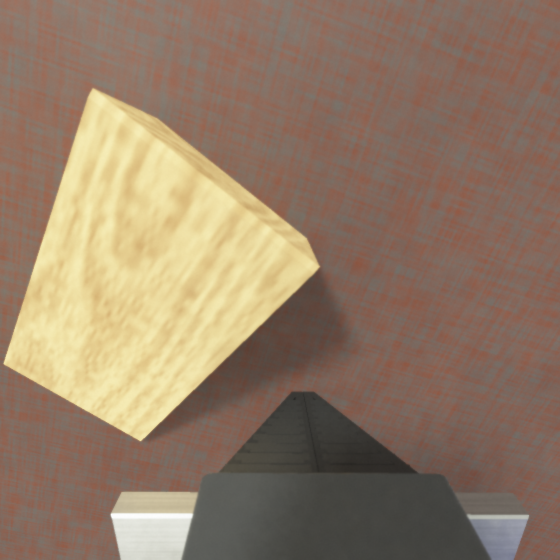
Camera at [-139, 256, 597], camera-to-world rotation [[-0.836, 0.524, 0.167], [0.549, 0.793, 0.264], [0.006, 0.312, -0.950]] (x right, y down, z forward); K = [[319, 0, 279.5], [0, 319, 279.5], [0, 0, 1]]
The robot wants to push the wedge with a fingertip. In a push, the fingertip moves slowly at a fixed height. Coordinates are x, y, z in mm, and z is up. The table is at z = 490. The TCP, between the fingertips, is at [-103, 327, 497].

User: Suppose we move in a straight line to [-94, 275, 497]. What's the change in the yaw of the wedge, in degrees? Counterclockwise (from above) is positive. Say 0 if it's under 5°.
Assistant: 0

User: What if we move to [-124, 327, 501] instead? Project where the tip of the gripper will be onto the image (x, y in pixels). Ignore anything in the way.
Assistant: [354, 378]

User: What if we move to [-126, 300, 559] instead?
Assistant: [363, 475]

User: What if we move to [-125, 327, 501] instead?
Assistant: [355, 378]

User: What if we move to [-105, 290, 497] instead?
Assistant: [250, 321]

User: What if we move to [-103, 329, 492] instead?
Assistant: [304, 394]
